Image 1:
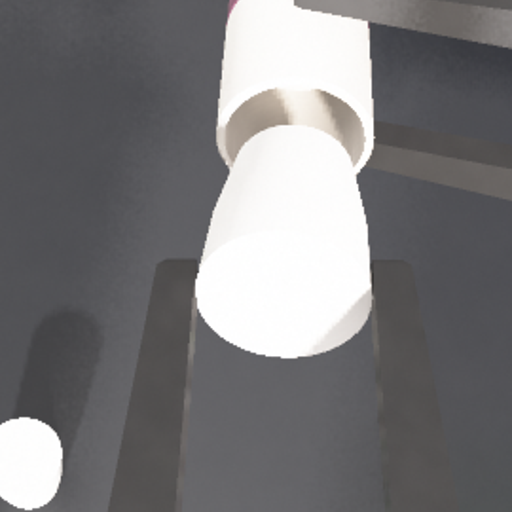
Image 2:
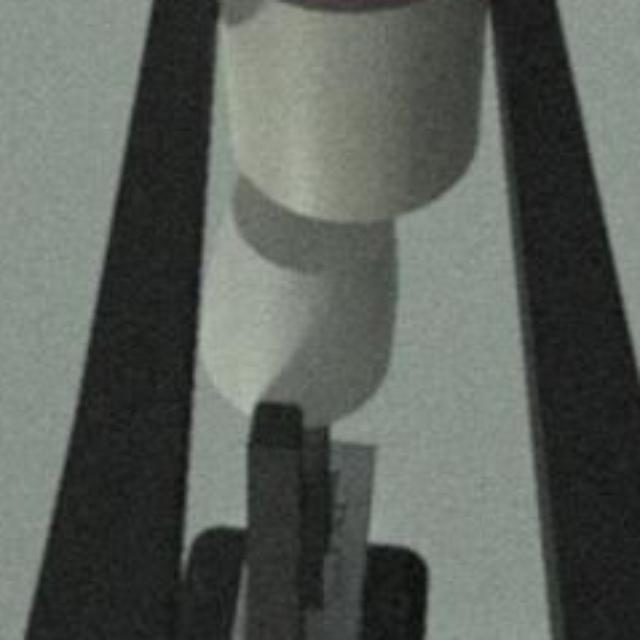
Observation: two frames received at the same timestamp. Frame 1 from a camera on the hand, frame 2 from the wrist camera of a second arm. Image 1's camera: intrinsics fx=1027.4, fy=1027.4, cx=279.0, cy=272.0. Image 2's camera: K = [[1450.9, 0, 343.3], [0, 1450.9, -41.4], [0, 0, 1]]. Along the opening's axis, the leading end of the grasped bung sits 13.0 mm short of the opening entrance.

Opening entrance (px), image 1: (294, 141)
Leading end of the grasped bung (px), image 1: (293, 174)
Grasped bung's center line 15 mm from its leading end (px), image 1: (288, 237)
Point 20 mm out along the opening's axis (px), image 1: (292, 228)
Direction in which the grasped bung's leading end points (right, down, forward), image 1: [0.06, -0.68, 0.73]
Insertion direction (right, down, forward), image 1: [0.03, -0.76, 0.65]
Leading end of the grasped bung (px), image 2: (313, 205)
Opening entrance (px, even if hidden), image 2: (355, 128)
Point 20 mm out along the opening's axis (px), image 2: (357, 247)
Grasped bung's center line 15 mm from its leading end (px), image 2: (303, 282)
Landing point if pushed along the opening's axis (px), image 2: (309, 125)
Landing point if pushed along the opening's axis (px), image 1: (295, 118)

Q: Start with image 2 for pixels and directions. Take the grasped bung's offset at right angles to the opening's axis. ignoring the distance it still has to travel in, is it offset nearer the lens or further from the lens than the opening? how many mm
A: further from the lens, 1 mm

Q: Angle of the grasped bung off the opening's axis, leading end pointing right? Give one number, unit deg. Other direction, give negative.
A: 6

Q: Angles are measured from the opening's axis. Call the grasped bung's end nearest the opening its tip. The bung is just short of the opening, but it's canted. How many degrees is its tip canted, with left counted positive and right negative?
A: -6°

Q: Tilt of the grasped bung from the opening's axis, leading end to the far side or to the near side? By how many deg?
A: 3 degrees to the near side

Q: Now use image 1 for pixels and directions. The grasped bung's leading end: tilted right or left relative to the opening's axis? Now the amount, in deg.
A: 2 degrees right

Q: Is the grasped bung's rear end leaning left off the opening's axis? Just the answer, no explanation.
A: Yes
